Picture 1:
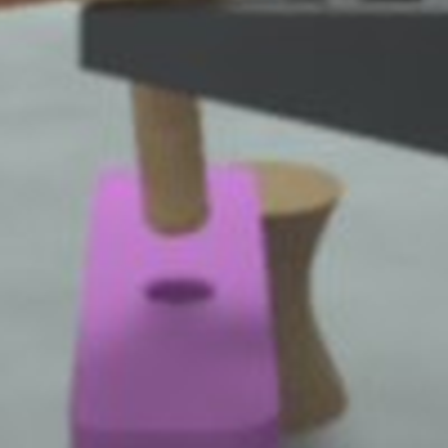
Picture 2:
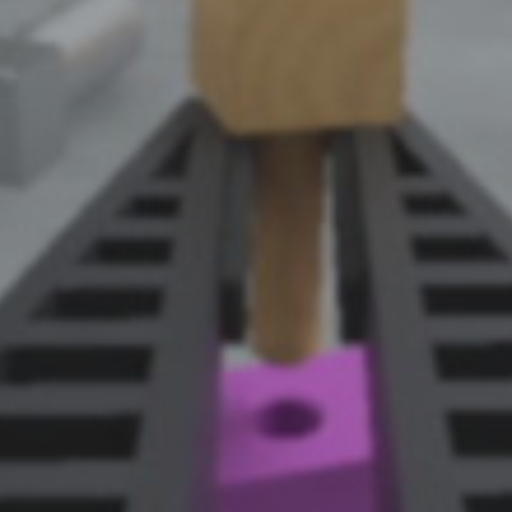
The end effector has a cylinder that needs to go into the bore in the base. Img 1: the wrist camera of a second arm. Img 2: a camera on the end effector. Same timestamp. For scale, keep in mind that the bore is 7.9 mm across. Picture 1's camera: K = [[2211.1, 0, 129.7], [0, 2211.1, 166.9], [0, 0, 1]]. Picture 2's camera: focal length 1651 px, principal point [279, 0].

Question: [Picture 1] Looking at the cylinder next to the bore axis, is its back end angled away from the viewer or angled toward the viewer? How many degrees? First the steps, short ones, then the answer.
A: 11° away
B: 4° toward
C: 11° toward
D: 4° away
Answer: If it were straight, the cylinder would be seen about 70° from end-on
It's seen about 74° from end-on
Its back end leans 74 - 70 = 4° away from the viewer, so its tip points toward the viewer
=> D

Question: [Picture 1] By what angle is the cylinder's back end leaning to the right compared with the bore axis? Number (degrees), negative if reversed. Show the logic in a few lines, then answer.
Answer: Tip at [178, 230]
10 mm back along its center line: [169, 144]
If it were straight, that would be at [176, 145]
The difference has a component of 7.1 px to the left
At about 9.01 px/mm, that's 7.1 / 9.01 = 0.8 mm
Its back end leans asin(0.8 / 10) = 5° that way, so its tip points to the right
=> -5

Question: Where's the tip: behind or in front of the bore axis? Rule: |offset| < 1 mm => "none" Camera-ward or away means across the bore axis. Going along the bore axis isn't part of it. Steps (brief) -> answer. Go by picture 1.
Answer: Picture 1: tip at [178, 230], bore at [179, 289]
Picture 2: tip at [284, 358], bore at [285, 416]
Let g be the gap along the axis, d the offset away from picture 1's camera, and s the offset to the right in picture 1
s ≈ 0.0 mm
In picture 1 it looks 6.6 mm out along the axis: 0.93 g + 0.36 d = 6.6
In picture 2 it looks 0.0 mm across the axis (right is positive): 0.96 d + 0.28 s = 0.0
Solving: g = 7.1 mm, d = 0.0 mm
=> none
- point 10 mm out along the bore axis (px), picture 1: [177, 205]
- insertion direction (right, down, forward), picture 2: [0.01, 0.95, 0.33]
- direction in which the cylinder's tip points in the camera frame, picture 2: [-0.03, 0.97, 0.24]
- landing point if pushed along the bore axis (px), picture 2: [285, 416]
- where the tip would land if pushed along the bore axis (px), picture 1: [179, 288]
